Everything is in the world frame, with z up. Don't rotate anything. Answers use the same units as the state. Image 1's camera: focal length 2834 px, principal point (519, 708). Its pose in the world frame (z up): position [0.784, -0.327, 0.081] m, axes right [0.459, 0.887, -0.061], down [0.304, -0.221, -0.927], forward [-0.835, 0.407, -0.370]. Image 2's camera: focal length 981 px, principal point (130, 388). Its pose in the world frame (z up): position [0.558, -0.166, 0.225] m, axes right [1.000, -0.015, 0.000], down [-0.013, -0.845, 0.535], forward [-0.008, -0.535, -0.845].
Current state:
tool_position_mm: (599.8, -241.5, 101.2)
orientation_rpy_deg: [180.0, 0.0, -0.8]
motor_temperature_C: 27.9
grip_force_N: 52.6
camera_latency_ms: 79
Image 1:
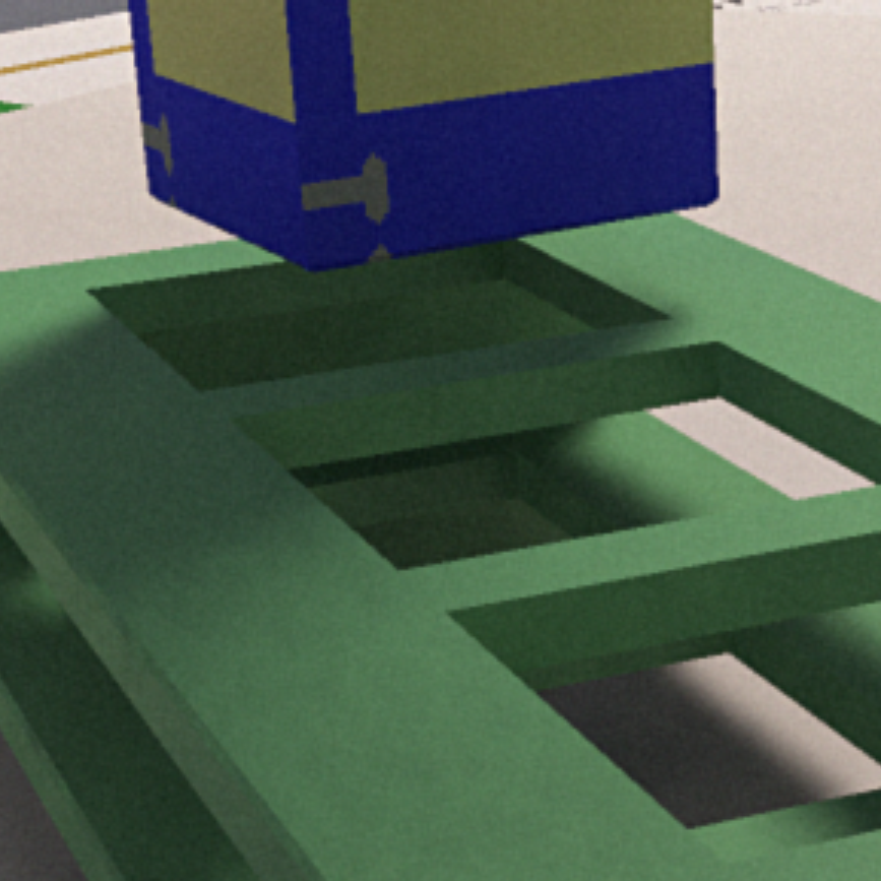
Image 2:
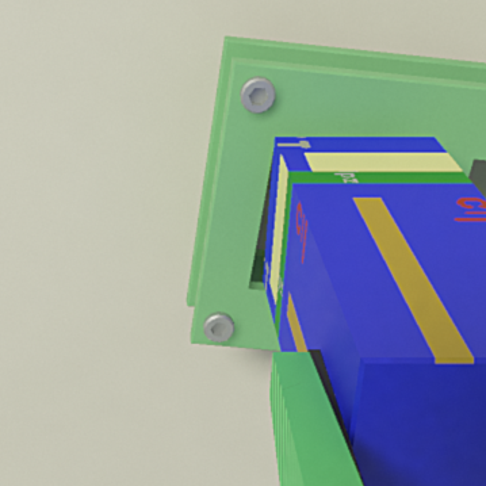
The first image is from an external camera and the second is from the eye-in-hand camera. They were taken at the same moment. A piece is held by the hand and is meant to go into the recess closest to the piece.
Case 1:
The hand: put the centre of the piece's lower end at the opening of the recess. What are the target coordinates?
(600.5, -247.1, 95.0)

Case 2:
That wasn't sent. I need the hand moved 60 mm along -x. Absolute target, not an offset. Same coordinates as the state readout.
(539.8, -241.5, 101.2)
